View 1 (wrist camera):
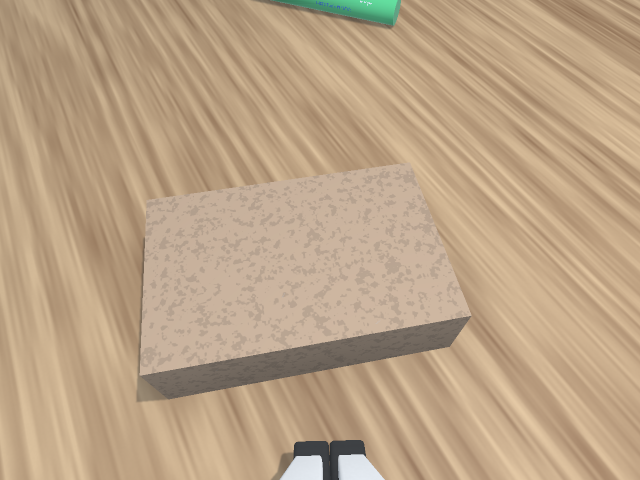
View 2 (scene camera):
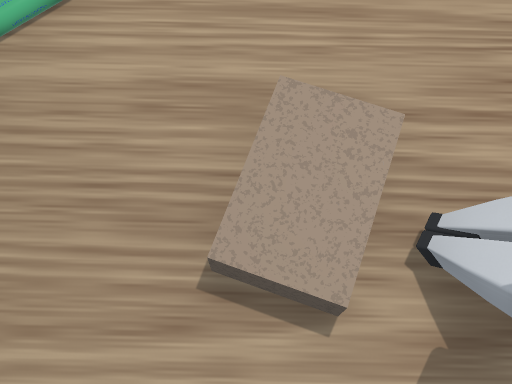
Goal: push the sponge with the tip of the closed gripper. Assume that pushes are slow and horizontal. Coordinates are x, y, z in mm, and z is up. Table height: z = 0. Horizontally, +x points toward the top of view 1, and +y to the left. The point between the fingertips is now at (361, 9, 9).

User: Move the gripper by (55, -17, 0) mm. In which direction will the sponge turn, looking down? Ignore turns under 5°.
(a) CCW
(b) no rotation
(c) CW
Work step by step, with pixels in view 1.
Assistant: The push goes from (329, 467) to (374, 292).
In view 1, it goes mostly up.
The center of mass is at (297, 272). Projected to the push's height, it's at (297, 279).
The push's line passes right of the center of mass.
Pushing up, right of the center of mass, turns it counterclockwise.
Answer: a
